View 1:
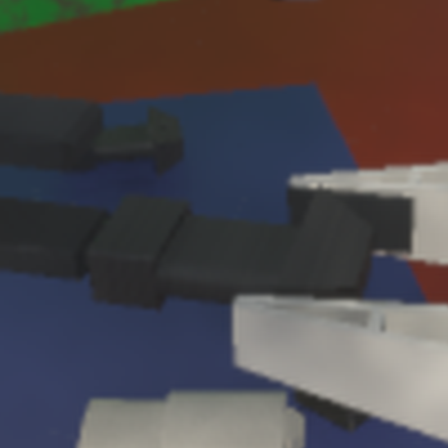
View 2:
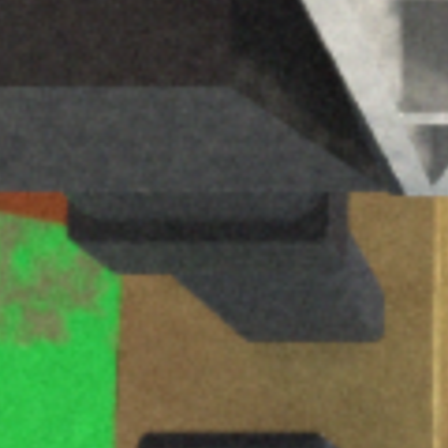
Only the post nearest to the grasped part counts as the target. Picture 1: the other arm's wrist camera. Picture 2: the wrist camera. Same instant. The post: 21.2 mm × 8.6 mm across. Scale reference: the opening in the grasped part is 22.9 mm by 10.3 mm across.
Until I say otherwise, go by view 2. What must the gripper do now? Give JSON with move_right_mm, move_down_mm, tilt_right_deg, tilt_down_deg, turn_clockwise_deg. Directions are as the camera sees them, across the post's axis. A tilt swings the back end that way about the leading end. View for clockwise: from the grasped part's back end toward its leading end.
{"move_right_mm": 0.0, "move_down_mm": 0.0, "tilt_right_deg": 0, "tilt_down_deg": 0, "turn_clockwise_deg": 0}
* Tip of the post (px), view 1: (100, 245)
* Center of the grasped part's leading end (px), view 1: (109, 246)
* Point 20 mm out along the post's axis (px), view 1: (182, 255)
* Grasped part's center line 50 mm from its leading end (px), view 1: (322, 271)
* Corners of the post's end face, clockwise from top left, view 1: (113, 216), (115, 235), (88, 274), (85, 255)
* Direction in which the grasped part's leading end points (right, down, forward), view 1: [-0.97, -0.09, 0.21]
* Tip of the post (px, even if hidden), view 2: (233, 217)
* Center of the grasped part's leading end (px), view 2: (229, 213)
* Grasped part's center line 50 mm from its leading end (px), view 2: (106, 64)
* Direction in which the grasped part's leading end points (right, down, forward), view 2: [0.00, 0.13, 0.99]
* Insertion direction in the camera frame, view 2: [0.00, 0.13, 0.99]
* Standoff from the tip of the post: 2.3 mm
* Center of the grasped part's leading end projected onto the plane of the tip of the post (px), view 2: (233, 217)
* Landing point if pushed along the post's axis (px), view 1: (100, 245)

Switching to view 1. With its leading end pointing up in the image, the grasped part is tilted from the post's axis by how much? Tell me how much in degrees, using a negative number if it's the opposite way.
0
